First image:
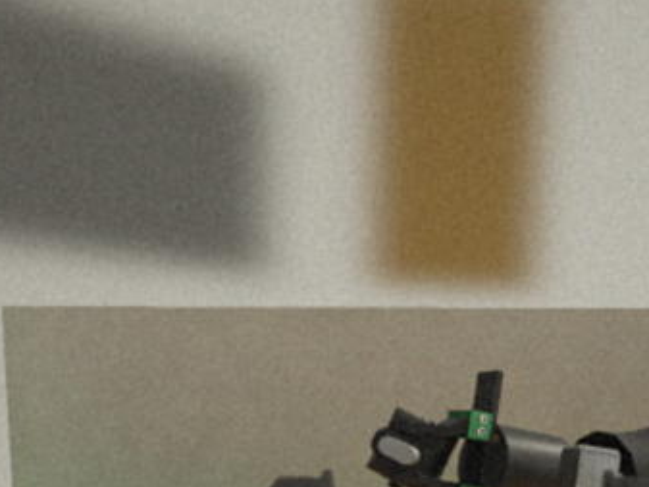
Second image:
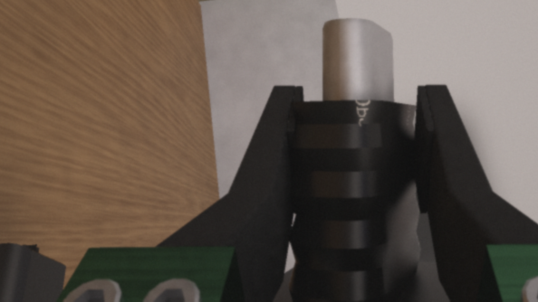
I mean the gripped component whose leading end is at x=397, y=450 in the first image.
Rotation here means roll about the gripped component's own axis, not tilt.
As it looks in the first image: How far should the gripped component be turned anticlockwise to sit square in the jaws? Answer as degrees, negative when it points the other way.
+19

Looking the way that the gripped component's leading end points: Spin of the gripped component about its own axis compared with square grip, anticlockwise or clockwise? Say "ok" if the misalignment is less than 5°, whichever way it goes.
anticlockwise
